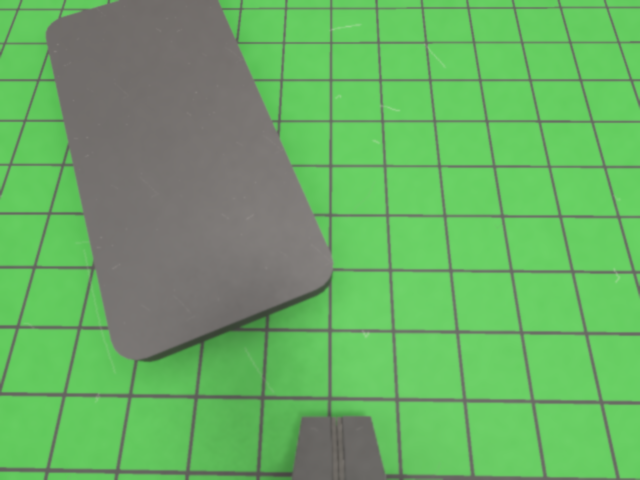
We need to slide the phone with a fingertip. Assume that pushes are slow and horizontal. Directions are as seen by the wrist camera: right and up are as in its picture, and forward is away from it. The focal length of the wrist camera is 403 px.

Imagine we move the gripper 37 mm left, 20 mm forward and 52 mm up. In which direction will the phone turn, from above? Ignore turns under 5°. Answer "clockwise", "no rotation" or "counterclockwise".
no rotation

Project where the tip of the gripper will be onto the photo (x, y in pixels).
(232, 262)

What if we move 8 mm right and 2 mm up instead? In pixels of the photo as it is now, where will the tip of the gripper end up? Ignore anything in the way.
(362, 424)

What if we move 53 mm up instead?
(336, 261)

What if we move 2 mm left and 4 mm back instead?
(328, 437)
